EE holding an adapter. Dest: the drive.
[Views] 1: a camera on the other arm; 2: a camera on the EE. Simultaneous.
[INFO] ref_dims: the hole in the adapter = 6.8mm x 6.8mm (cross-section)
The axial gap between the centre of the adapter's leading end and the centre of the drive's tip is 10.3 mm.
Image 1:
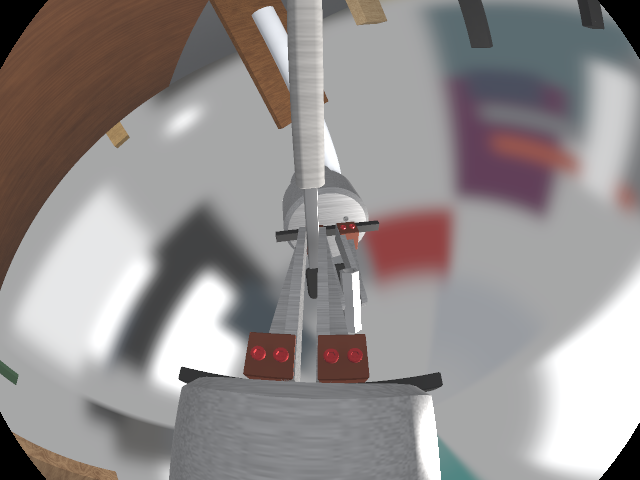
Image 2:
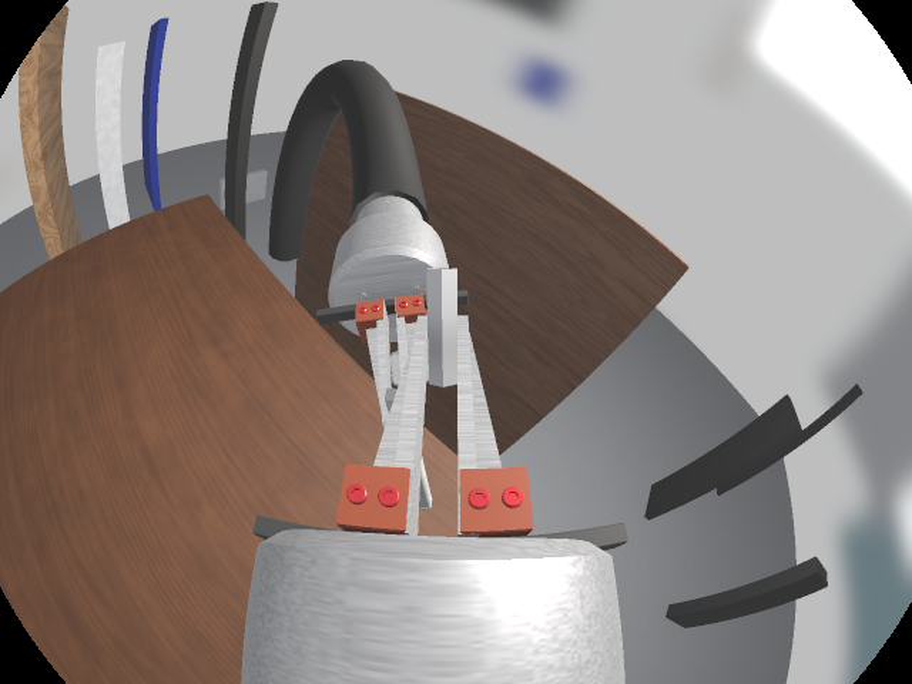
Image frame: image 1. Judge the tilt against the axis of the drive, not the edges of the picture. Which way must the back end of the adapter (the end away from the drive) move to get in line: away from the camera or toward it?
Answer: Away from the camera
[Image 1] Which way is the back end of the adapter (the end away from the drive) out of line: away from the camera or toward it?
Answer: Toward it
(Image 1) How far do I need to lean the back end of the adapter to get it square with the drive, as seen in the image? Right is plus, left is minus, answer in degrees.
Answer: -6°
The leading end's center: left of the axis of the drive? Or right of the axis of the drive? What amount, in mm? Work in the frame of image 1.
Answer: right, 22.4 mm
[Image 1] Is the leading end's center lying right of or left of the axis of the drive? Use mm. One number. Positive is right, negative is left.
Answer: +22.4
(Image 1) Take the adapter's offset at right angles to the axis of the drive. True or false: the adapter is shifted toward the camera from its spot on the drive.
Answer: False
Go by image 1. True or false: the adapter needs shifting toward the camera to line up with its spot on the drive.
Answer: True
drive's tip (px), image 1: (314, 264)
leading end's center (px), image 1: (349, 270)
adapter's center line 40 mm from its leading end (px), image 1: (352, 322)
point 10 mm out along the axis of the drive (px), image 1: (314, 275)
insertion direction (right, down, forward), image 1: [-0.01, -0.78, -0.63]
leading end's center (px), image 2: (443, 381)
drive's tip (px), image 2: (392, 394)
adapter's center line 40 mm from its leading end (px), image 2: (442, 282)
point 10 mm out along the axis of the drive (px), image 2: (388, 380)
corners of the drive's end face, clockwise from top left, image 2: (386, 388), (400, 388), (398, 400), (384, 400)
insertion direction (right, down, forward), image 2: [-0.01, 0.71, 0.71]
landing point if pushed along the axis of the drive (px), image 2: (444, 396)
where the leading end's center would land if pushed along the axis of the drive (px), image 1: (350, 259)
